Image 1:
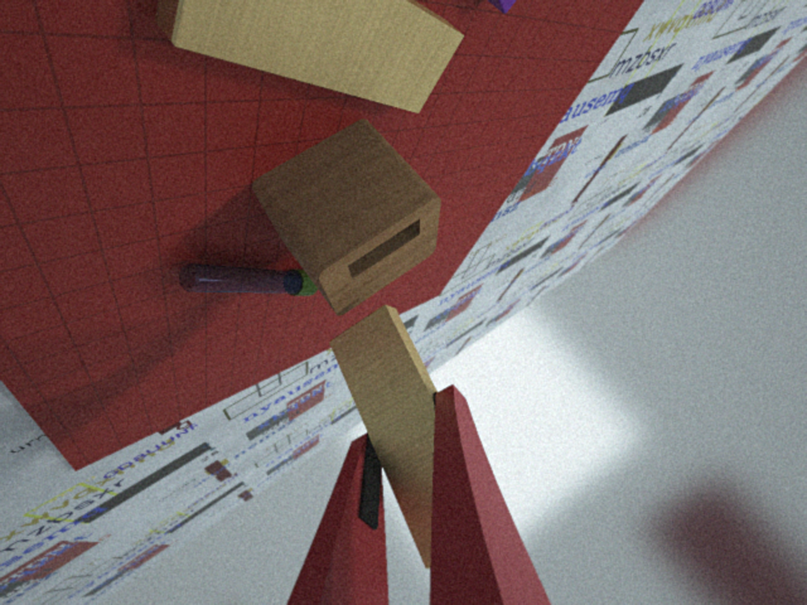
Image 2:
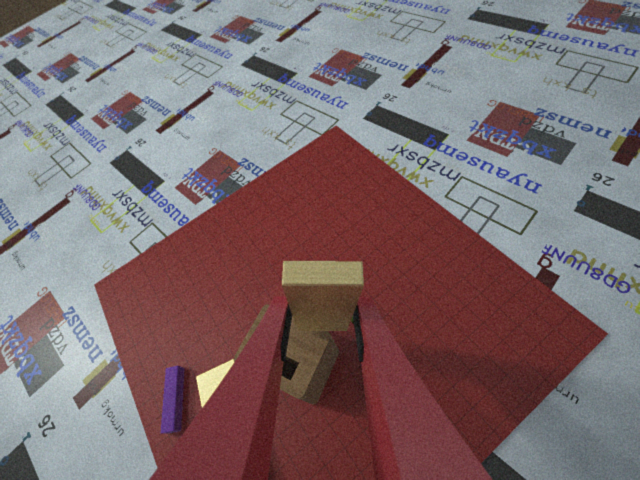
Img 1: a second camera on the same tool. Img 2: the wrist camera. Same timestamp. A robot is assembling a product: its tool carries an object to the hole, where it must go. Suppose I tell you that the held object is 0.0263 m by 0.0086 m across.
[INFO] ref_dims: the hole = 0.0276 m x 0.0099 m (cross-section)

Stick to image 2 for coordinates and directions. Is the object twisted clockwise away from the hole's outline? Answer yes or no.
No
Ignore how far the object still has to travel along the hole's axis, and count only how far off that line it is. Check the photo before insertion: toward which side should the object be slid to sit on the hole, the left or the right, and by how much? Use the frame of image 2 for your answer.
The left, 28.3 mm
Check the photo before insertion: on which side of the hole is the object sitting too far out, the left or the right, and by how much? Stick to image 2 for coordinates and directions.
The right, 28.3 mm
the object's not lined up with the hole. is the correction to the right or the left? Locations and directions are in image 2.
to the left
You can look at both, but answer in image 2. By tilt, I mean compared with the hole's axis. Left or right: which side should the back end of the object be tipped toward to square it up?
Left
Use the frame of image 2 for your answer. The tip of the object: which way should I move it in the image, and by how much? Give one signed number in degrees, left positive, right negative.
-10°
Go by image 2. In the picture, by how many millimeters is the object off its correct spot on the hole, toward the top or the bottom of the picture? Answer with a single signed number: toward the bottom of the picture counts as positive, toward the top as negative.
-17.4 mm
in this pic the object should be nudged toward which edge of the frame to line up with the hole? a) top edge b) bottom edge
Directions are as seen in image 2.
b
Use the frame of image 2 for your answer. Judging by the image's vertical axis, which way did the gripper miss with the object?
Up
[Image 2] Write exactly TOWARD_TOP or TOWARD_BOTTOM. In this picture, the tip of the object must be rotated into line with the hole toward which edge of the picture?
TOWARD_BOTTOM
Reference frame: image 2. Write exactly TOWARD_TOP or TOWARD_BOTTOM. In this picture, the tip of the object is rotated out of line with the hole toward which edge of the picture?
TOWARD_TOP
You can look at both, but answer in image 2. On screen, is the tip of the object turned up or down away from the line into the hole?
up
